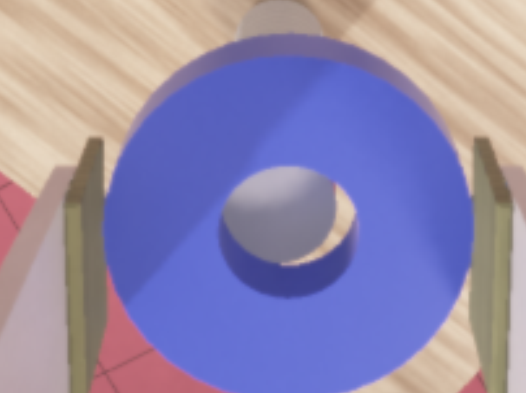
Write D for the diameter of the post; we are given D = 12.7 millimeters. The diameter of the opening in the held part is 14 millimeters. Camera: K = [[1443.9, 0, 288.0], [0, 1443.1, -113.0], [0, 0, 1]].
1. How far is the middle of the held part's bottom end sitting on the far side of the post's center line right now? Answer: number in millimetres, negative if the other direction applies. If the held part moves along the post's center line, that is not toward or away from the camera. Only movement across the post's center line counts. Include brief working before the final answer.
Leading end at (288,201), post at (276,207)
Gap along the axis ≈ 0.7 mm
Pushed straight on, it lands at (288,198)
Its miss has a component of 8.8 px closer to the camera
Scale that way ≈ 8.97 px/mm
Offset = 8.8 / 8.97 = 1.0 mm
So: -1.0
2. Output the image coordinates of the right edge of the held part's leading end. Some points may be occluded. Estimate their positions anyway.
(464,203)
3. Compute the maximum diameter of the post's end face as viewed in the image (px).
121
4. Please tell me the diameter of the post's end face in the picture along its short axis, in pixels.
113
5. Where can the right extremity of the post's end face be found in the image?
(336,207)
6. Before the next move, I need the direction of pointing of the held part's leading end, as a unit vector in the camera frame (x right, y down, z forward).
[0.00, -0.20, 0.98]
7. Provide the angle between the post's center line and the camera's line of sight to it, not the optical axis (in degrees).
24
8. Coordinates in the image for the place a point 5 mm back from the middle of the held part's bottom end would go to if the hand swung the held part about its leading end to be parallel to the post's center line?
(288,222)
